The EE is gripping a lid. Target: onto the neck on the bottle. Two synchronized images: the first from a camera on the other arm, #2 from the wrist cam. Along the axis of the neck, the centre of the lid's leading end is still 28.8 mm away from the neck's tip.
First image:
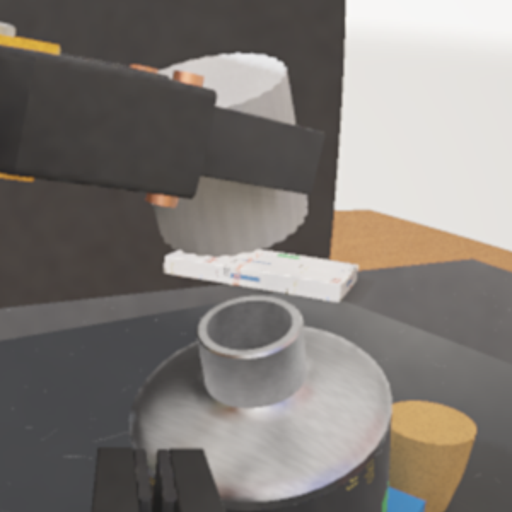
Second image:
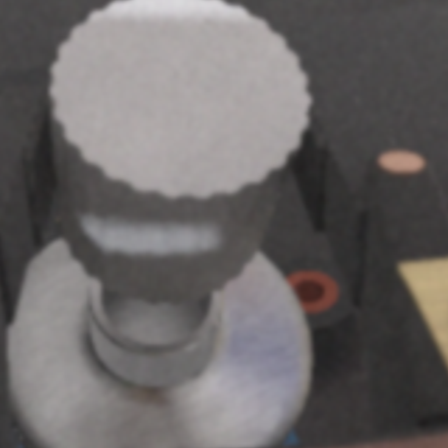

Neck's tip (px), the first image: (249,324)
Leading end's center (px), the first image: (233,215)
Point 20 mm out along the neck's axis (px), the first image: (238,250)
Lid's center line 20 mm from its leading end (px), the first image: (215,132)
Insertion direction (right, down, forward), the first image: [0.22, 0.83, 0.51]
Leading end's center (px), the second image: (161,209)
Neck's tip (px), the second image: (156,293)
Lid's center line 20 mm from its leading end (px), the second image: (173,136)
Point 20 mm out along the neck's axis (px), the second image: (159,237)
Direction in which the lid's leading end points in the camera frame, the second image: [-0.13, 0.62, 0.77]
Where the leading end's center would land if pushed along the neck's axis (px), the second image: (156,293)
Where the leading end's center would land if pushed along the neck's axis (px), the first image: (249,324)

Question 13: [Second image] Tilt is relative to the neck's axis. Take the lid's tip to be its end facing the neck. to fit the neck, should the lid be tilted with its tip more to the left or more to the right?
right

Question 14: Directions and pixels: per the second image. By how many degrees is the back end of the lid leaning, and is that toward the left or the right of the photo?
3°, toward the right.

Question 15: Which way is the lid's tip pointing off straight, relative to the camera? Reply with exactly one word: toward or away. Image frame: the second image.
away

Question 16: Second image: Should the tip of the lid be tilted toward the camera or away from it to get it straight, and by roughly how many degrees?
Toward the camera, 4°

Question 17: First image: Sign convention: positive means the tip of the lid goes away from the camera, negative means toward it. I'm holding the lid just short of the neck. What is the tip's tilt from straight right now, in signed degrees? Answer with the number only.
4

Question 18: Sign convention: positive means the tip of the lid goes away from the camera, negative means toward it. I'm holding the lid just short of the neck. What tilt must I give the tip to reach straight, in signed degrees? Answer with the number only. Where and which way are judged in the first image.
-4
